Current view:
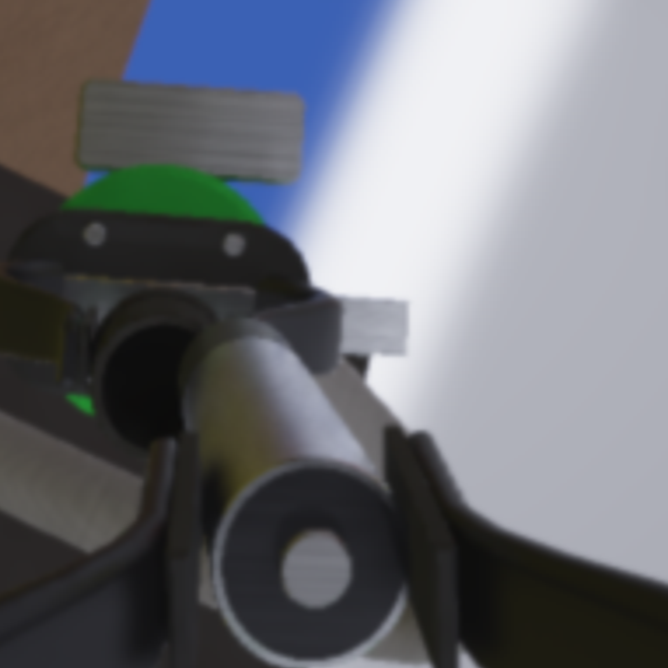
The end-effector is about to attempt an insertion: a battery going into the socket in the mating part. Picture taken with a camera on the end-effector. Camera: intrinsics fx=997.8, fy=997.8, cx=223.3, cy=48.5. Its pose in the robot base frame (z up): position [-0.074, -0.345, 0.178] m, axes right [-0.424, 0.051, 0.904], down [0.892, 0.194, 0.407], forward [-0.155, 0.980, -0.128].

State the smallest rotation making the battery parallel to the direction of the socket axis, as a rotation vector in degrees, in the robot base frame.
[2, 0, -3]
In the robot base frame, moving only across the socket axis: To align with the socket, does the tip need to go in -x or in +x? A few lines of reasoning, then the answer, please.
Move right ≈ -11.6 mm, along [-0.42, 0.12, 0.90]
Move down in the image ≈ 1.4 mm, along [0.91, 0.06, 0.42]
x: -11.6 × -0.42 + 1.4 × 0.91 = 6.1 mm
=> +x
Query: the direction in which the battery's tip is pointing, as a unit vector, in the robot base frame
[-0.05, 0.98, -0.17]
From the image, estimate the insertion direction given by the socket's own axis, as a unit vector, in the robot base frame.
[0.00, 0.99, -0.14]
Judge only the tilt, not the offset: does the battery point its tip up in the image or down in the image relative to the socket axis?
Up
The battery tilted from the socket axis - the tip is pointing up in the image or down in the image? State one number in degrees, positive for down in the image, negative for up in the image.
-3
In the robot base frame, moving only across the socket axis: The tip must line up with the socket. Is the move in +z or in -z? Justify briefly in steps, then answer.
Move right ≈ -11.6 mm, along [-0.42, 0.12, 0.90]
Move down in the image ≈ 1.4 mm, along [0.91, 0.06, 0.42]
z: -11.6 × 0.9 + 1.4 × 0.42 = -9.9 mm
=> -z
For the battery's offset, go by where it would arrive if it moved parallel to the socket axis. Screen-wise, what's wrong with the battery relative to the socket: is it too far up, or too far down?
It's too far up on the screen.
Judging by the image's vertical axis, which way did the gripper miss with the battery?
Up
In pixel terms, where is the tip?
[238, 378]
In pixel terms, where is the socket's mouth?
[162, 387]
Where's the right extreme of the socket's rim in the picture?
[224, 386]
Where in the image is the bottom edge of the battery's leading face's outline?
[238, 439]
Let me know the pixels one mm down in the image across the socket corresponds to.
6.8
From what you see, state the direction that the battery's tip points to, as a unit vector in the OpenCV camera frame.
[-0.09, 0.08, 0.99]
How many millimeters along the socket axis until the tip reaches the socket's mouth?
Can't tell exactly from nearly end-on: probably 0 to 5 mm. A side view would settle it.
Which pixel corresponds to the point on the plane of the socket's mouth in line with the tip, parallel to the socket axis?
[238, 377]
